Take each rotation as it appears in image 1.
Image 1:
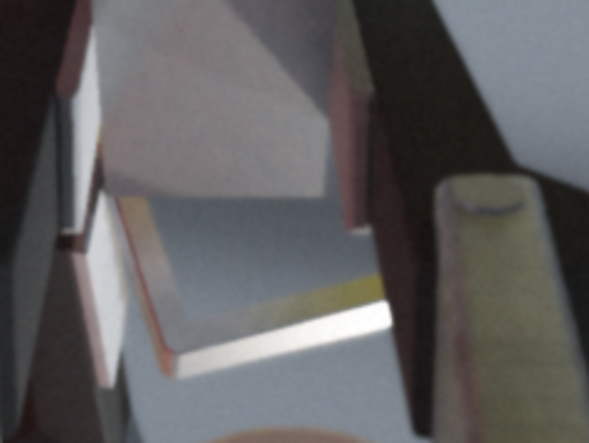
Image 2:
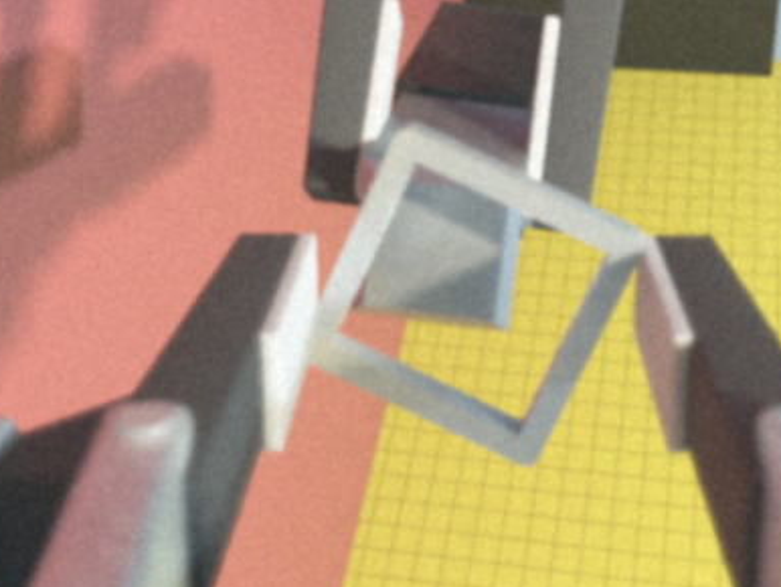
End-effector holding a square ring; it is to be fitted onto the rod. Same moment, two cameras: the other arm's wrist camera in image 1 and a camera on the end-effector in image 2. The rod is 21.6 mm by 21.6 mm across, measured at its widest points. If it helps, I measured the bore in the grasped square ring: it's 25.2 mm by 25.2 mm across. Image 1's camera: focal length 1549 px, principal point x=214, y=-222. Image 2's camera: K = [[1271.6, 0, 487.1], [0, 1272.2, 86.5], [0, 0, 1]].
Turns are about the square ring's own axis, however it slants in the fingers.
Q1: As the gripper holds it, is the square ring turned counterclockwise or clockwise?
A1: Counterclockwise
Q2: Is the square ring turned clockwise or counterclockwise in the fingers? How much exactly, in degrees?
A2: Counterclockwise, 24 degrees
